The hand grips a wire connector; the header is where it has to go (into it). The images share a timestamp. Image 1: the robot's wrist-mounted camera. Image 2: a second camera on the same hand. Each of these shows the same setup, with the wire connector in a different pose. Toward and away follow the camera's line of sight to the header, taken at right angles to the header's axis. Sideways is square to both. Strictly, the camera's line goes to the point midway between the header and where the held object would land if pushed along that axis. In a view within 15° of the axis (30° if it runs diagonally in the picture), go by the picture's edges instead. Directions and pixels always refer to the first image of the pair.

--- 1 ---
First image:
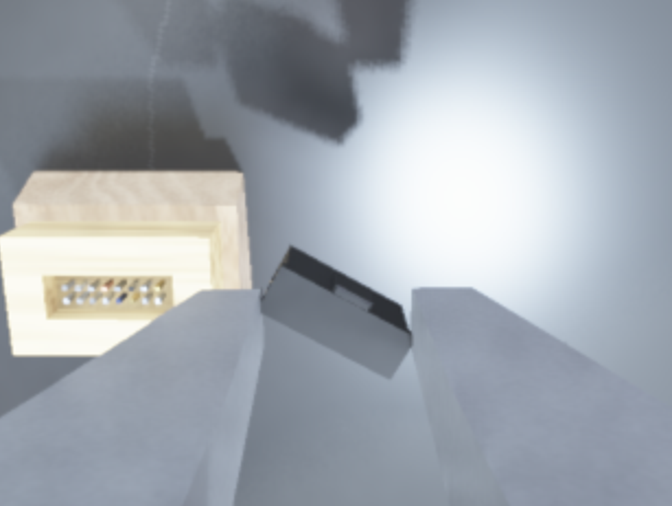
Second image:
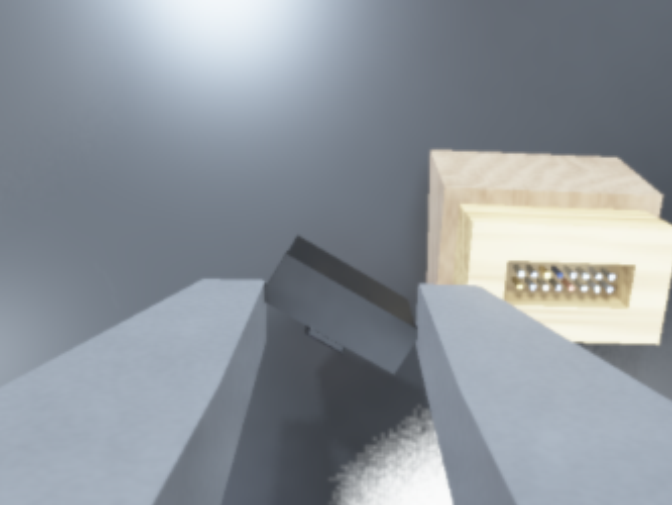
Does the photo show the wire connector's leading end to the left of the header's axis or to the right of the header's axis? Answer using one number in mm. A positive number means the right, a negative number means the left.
30

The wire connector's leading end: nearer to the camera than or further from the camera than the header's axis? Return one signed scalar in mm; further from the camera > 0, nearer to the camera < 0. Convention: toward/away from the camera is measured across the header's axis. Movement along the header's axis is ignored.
-17

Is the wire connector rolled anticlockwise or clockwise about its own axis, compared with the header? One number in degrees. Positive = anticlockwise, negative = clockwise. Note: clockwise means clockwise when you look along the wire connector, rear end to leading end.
-29

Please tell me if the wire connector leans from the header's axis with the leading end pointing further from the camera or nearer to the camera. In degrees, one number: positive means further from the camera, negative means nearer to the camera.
-1

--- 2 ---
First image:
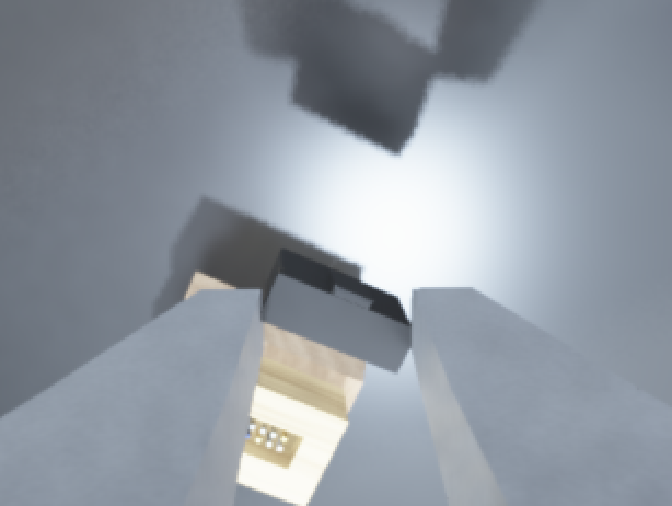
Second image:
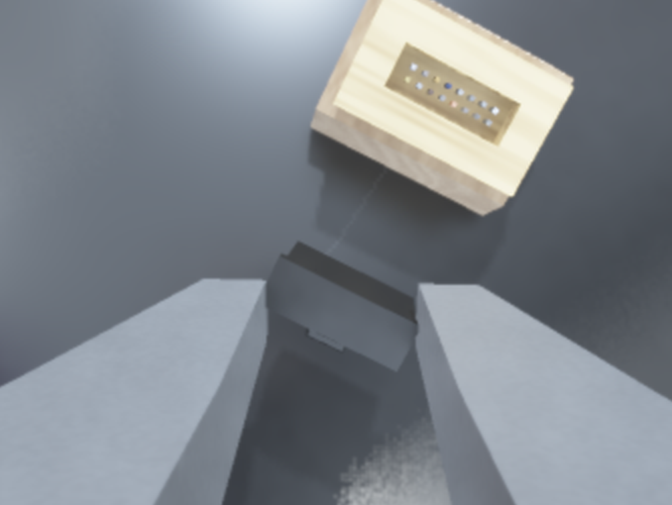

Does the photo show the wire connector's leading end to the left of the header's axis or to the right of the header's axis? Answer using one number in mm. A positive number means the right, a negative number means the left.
13

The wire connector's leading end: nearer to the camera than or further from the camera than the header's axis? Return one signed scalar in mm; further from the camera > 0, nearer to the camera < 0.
-29

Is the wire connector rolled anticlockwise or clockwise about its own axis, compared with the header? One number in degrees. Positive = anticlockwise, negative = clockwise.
0

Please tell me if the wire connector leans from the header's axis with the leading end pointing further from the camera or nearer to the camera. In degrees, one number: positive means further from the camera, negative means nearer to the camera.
-1

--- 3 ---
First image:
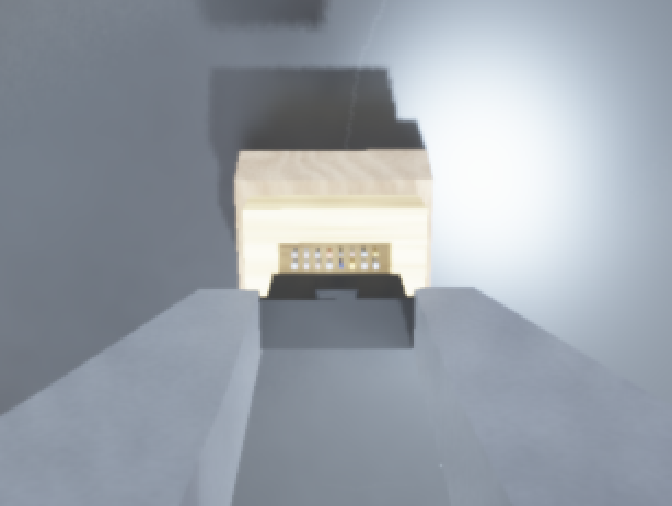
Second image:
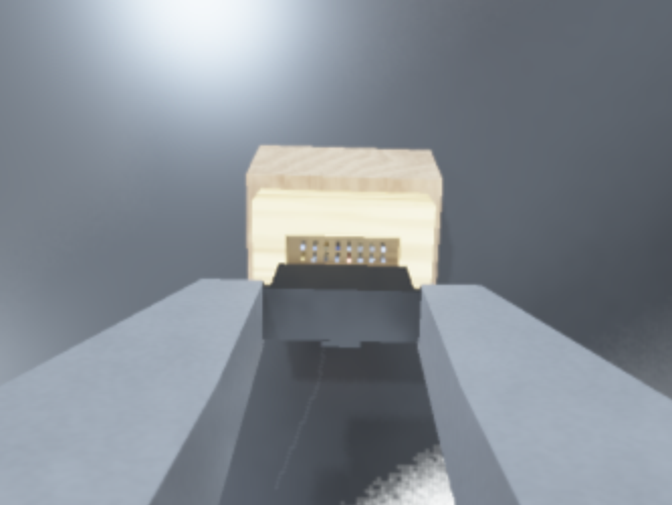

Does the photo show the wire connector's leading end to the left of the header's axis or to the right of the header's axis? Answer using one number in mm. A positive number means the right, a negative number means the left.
0

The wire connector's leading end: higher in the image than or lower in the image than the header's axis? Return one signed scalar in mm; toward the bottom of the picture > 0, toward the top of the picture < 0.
0

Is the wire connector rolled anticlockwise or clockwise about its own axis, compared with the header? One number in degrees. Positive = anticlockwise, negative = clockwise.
0

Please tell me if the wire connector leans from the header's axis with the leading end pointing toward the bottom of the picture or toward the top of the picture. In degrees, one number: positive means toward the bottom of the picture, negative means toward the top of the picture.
0

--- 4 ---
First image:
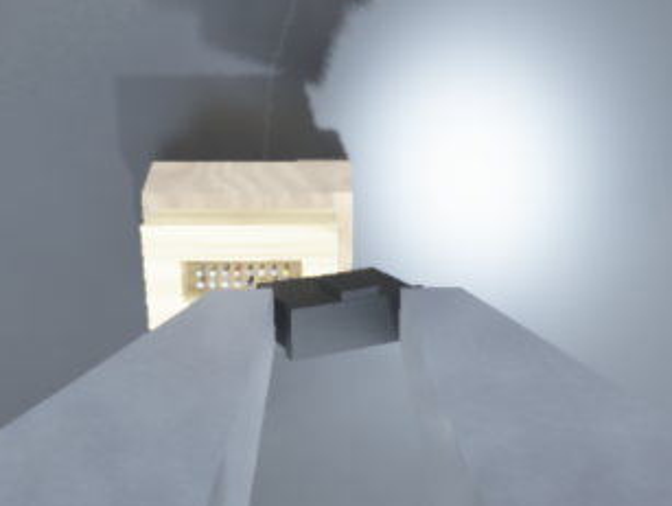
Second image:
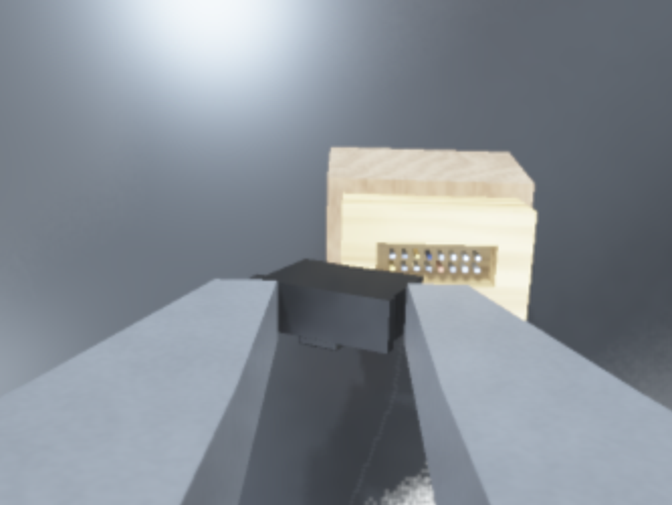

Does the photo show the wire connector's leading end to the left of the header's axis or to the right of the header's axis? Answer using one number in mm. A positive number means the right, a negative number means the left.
12

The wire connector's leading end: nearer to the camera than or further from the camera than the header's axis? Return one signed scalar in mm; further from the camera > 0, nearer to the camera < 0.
-4

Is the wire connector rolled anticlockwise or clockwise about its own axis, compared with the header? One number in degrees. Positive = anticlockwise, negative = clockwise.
0

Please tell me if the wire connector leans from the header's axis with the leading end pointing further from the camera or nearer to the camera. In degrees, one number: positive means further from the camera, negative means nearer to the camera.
6

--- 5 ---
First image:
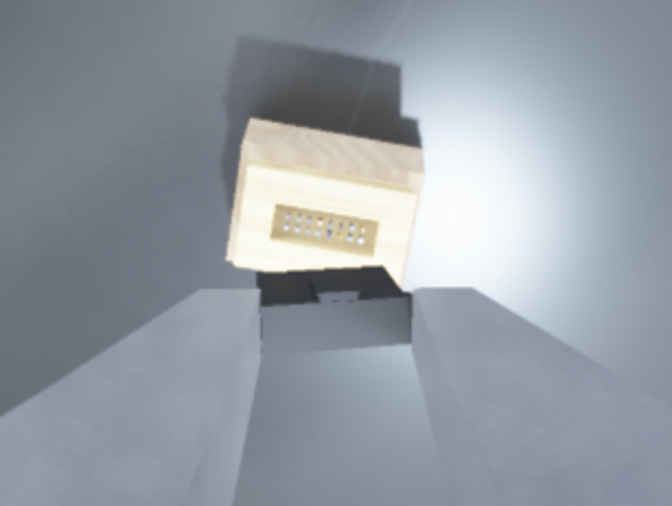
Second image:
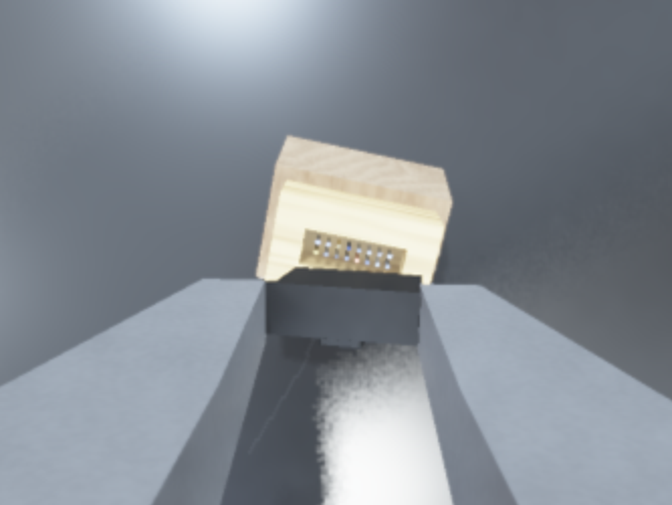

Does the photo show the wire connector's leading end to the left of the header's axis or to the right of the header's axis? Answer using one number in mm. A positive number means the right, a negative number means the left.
-1

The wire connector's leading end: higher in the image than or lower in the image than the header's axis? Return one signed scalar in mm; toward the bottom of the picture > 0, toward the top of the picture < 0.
3

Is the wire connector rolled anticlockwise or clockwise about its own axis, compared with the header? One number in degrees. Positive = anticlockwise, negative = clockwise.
10

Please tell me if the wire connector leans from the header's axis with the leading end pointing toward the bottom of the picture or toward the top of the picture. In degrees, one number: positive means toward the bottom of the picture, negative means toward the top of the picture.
-6

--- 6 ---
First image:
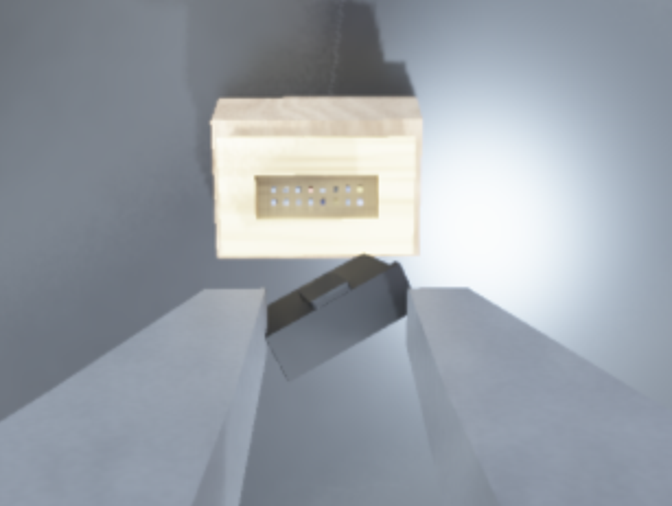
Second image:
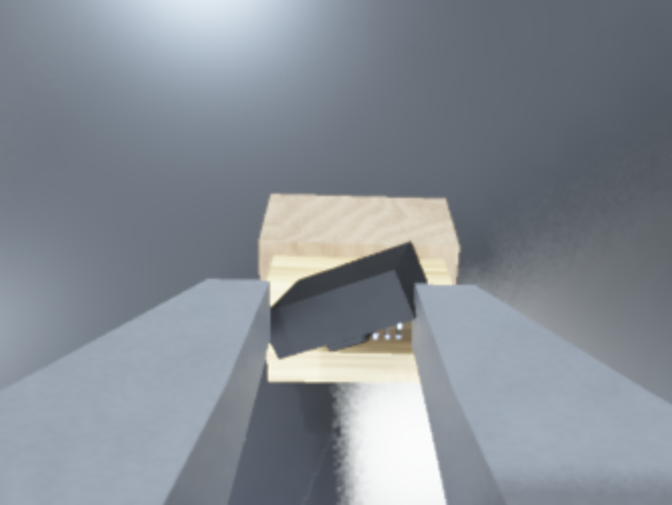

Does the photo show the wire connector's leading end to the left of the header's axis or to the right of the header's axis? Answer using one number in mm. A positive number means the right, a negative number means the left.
0

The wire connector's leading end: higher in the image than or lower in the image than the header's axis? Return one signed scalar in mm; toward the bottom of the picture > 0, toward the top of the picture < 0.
14

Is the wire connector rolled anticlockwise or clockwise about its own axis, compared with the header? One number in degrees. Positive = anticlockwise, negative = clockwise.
25

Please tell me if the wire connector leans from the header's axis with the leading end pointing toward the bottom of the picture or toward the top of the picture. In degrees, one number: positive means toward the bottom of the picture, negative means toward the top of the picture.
1
